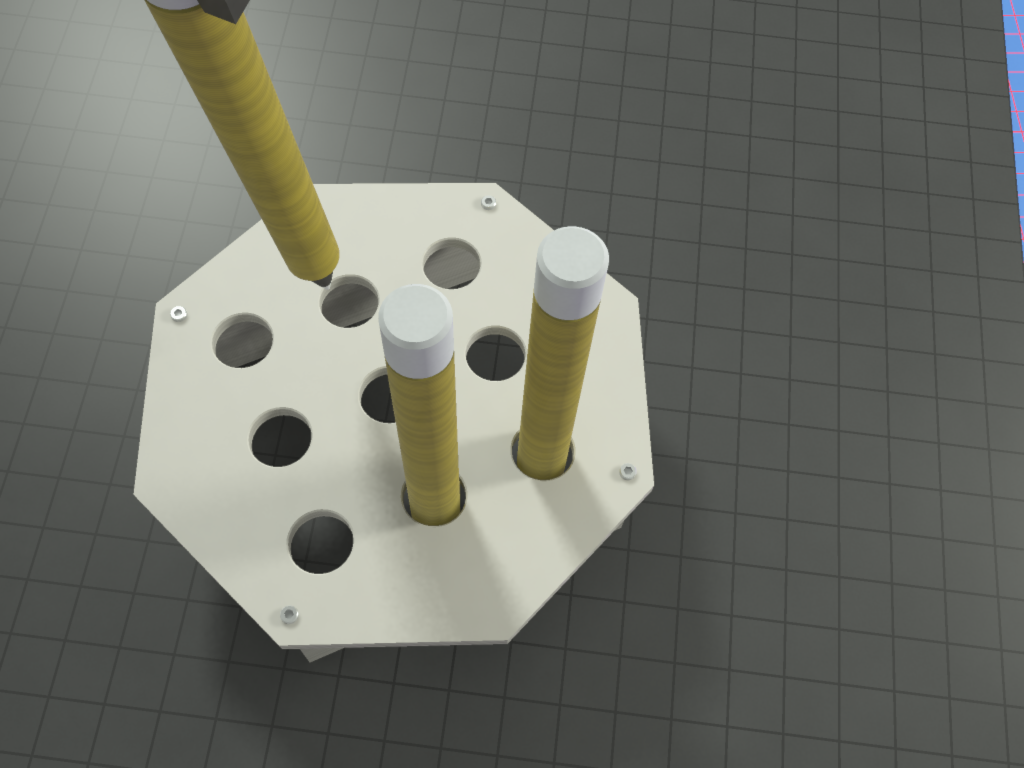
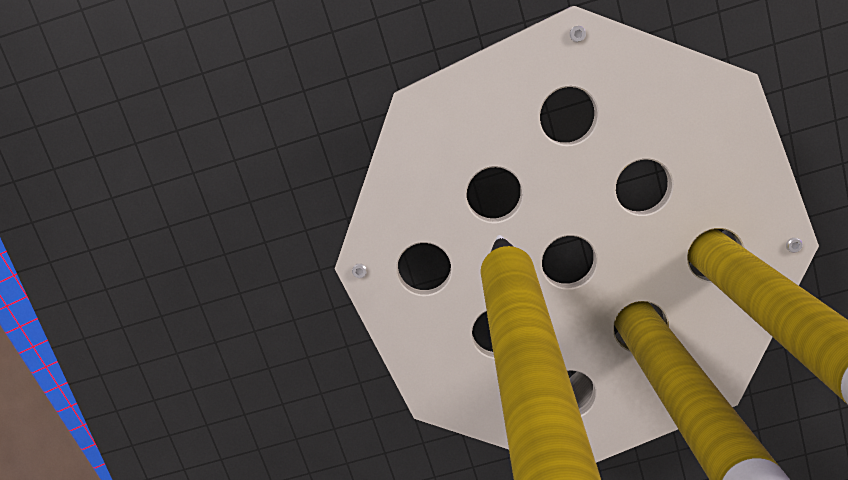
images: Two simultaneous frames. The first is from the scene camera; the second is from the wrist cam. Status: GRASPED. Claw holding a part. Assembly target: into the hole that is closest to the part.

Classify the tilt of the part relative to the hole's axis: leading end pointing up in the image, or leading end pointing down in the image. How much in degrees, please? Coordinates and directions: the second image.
Up, 8°
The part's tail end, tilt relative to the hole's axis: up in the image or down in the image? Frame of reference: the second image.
Down
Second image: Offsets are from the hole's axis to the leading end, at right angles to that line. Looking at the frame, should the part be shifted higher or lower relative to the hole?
Higher
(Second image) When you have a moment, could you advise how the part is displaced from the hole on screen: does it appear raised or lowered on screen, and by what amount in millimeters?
Lowered, 7.8 mm
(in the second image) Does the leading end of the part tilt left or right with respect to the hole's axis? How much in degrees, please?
Left, 1°
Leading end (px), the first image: (327, 287)
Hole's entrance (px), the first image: (348, 301)
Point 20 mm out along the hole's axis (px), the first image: (341, 265)
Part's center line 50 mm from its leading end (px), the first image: (288, 204)
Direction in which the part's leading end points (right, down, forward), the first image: [0.01, 0.29, 0.96]
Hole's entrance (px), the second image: (494, 195)
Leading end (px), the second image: (499, 237)
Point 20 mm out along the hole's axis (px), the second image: (500, 209)
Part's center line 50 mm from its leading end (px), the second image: (520, 326)
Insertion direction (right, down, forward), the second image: [0.01, -0.26, 0.96]
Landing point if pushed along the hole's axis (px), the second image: (493, 219)
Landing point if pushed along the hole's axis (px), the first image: (336, 322)
